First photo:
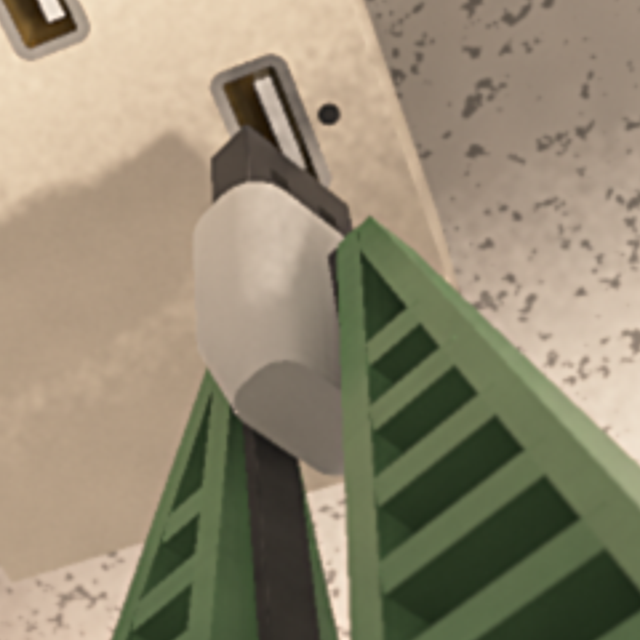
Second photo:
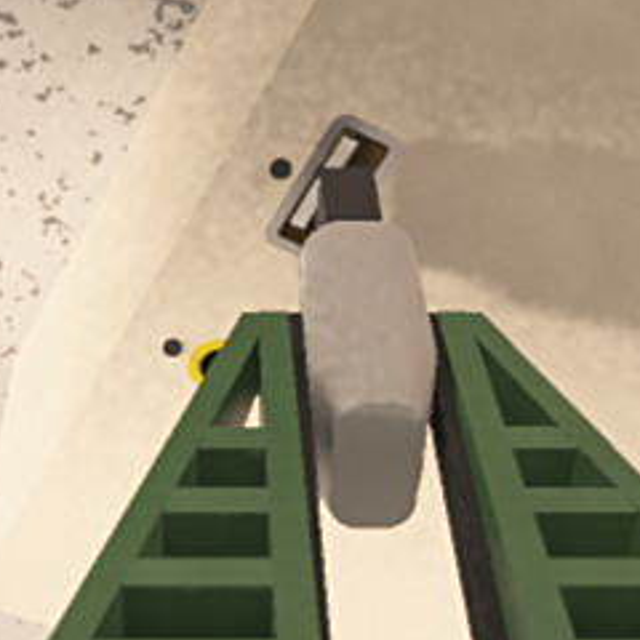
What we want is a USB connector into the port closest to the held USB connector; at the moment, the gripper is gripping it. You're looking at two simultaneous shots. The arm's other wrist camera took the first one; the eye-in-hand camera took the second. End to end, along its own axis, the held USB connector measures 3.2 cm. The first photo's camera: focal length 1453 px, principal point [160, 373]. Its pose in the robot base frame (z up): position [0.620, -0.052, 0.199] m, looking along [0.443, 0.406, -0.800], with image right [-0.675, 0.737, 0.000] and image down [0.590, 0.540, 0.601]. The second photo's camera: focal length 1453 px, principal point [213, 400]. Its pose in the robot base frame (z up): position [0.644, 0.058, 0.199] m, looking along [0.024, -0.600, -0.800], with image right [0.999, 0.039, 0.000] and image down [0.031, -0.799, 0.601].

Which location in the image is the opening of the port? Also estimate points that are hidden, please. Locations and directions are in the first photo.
[271, 134]

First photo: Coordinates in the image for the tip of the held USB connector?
[279, 182]

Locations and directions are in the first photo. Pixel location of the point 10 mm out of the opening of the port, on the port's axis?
[279, 191]

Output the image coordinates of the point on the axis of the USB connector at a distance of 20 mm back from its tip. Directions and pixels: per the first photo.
[298, 318]

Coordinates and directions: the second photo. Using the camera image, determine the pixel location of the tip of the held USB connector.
[342, 228]

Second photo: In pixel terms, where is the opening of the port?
[332, 192]

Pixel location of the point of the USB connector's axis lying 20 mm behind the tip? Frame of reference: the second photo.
[361, 366]

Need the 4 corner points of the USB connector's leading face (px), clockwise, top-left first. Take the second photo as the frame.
[318, 164], [373, 164], [364, 288], [312, 288]

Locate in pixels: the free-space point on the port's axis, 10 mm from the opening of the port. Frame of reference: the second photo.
[340, 250]

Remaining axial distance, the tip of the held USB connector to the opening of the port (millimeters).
7.4 mm

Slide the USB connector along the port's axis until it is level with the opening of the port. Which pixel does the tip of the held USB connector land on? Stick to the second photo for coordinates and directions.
[336, 186]

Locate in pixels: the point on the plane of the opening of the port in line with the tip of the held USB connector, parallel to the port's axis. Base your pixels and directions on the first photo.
[274, 140]

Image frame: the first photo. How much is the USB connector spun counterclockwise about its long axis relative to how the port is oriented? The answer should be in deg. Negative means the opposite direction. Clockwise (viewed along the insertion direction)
+27.3

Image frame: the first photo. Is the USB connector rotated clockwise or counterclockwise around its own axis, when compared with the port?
counterclockwise

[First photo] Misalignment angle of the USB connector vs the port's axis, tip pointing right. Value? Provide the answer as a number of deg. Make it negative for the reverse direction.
0.0

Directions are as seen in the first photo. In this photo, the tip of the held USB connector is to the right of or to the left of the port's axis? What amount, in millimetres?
0.1 mm right

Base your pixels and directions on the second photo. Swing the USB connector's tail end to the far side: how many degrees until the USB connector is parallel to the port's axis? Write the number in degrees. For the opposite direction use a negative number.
0.0
